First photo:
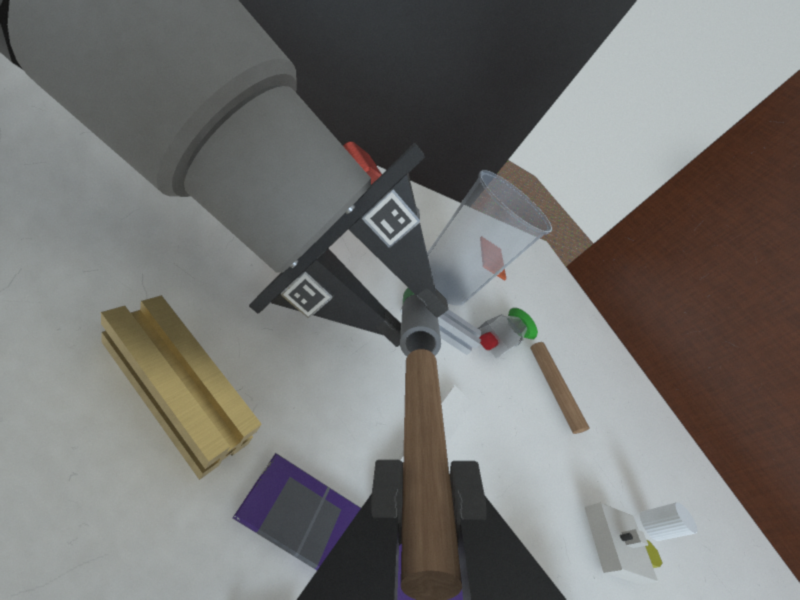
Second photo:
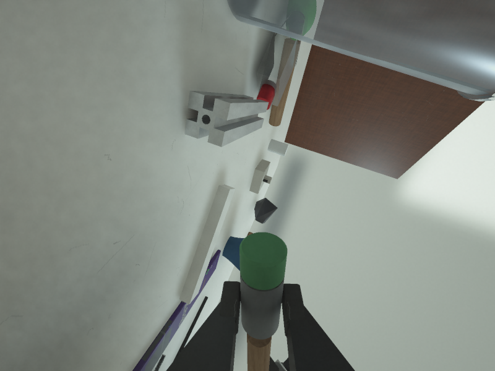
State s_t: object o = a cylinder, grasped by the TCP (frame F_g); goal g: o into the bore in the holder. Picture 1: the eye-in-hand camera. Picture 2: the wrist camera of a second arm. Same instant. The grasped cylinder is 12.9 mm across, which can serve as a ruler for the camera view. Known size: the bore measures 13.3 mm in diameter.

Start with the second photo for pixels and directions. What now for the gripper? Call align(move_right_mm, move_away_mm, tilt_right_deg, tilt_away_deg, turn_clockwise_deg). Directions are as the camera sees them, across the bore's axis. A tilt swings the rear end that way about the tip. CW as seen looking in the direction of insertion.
align(0.1, -0.1, 0, 0, 0)
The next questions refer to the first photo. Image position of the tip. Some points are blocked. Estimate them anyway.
[421, 362]
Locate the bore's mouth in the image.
[420, 344]
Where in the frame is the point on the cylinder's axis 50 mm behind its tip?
[426, 472]
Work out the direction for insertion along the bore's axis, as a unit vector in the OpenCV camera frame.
[0.04, -0.45, 0.89]
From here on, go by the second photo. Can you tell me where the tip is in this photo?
[259, 333]
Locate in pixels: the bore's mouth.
[260, 318]
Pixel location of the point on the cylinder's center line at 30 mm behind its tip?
[258, 361]
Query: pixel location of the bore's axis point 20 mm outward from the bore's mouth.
[259, 340]
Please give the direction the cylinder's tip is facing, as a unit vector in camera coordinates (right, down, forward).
[-0.01, -0.89, -0.46]
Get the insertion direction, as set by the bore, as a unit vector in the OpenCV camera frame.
[0.00, -0.89, -0.46]
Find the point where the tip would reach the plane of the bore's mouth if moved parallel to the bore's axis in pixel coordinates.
[260, 318]
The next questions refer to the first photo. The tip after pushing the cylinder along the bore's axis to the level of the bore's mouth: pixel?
[420, 344]
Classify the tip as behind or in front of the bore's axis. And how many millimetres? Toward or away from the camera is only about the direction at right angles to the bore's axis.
Behind, 0.1 mm
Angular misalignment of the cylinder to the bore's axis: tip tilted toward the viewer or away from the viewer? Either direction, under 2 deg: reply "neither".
neither
